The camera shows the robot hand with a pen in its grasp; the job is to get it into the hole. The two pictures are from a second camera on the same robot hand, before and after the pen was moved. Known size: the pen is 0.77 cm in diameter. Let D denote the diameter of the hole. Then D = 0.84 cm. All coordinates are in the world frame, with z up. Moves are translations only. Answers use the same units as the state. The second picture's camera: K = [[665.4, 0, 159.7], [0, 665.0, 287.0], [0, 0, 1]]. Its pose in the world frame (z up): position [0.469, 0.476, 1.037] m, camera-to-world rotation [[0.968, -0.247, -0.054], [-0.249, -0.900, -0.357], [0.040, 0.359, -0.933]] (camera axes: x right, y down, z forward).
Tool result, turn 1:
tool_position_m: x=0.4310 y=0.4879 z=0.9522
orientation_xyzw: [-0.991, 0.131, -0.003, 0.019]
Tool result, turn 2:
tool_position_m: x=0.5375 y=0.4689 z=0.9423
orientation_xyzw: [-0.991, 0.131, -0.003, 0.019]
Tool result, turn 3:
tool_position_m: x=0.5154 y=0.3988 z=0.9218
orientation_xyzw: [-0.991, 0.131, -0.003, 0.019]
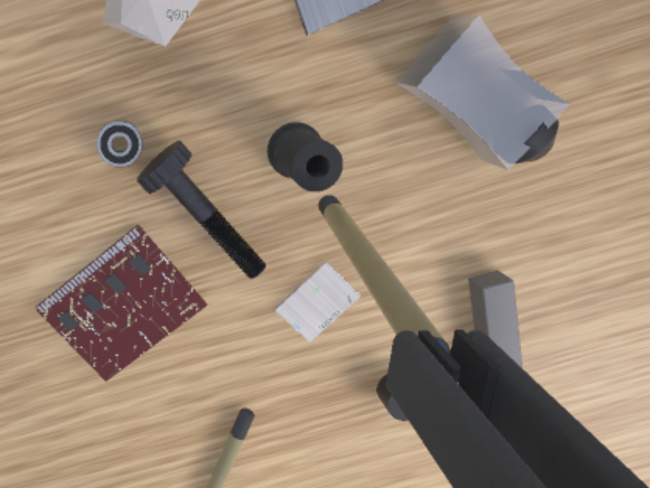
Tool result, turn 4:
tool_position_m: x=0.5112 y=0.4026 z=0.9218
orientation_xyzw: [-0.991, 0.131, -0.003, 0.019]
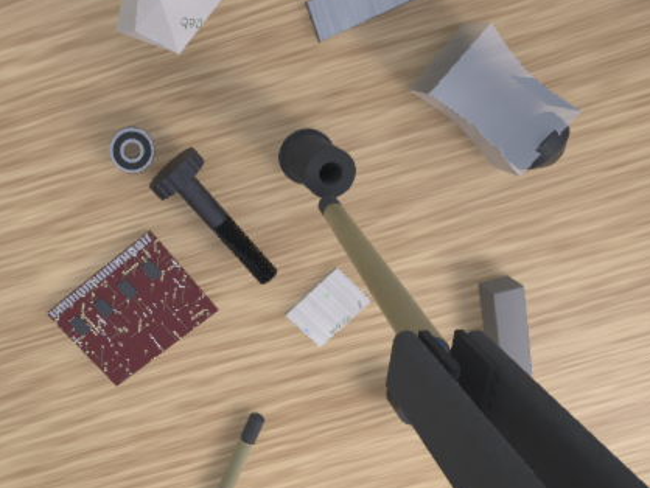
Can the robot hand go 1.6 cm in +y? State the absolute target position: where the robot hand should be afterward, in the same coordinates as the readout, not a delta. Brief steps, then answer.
Now at x=0.5112 y=0.4026 z=0.9218
Move by x=0.0000 y=0.0160 z=0.0000
x: 0.5112 + 0.0000 = 0.5112
y: 0.4026 + 0.0160 = 0.4186
z: 0.9218 + 0.0000 = 0.9218
So: x=0.5112 y=0.4186 z=0.9218
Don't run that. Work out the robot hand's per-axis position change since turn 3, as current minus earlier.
x=-0.0042 y=0.0038 z=0.0000
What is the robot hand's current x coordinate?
0.5112
